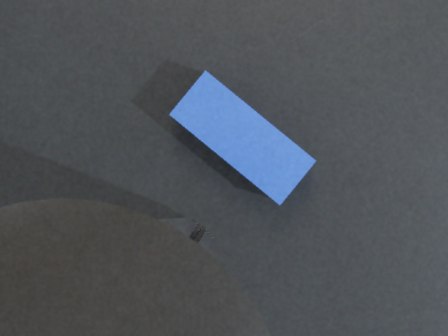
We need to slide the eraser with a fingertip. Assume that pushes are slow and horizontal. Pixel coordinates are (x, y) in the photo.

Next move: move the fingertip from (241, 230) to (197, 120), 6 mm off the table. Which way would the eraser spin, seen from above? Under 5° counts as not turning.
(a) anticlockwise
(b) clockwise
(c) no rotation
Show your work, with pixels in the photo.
In the photo, it goes mostly up.
The center of mass is at (243, 137).
The push's line passes left of the center of mass.
Pushing up, left of the center of mass, turns it clockwise.
Answer: b
